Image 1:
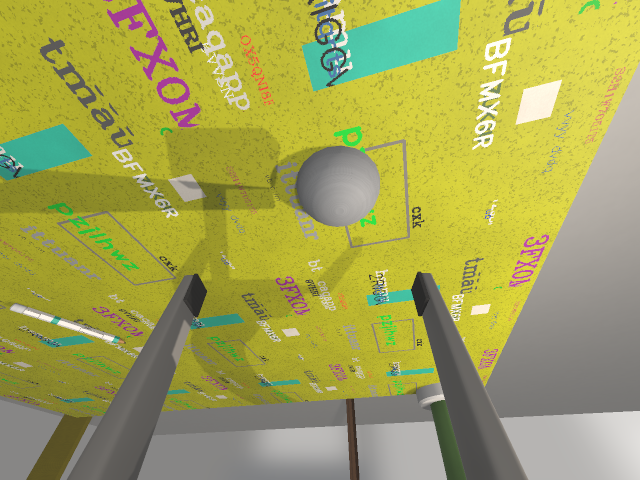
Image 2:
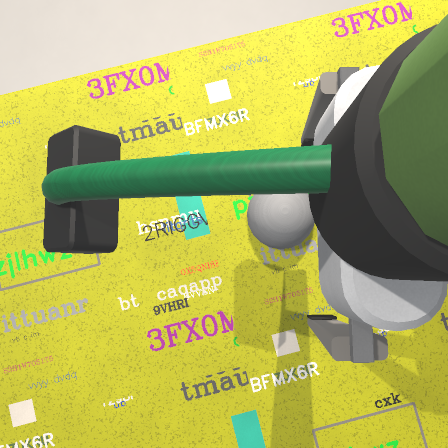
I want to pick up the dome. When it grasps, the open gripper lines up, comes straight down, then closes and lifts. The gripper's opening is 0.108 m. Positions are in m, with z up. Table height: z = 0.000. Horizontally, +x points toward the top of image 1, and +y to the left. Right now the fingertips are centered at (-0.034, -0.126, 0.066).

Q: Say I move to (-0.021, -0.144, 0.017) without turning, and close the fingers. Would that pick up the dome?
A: No

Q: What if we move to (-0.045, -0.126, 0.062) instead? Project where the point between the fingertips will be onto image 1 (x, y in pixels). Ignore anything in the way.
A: (308, 286)

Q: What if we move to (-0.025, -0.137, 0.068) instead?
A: (329, 273)
